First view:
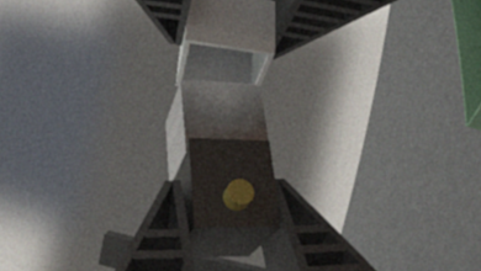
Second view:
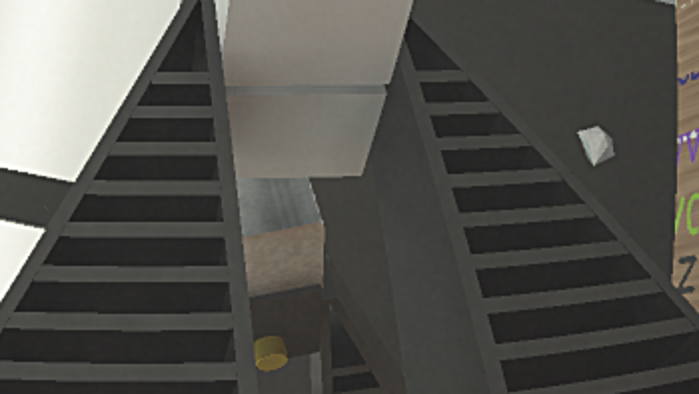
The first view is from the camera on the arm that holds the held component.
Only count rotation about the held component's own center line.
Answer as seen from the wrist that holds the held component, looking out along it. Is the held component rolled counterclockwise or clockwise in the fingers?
clockwise
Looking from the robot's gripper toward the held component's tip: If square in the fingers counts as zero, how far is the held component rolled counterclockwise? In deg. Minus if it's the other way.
-5
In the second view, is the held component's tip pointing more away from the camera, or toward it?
toward
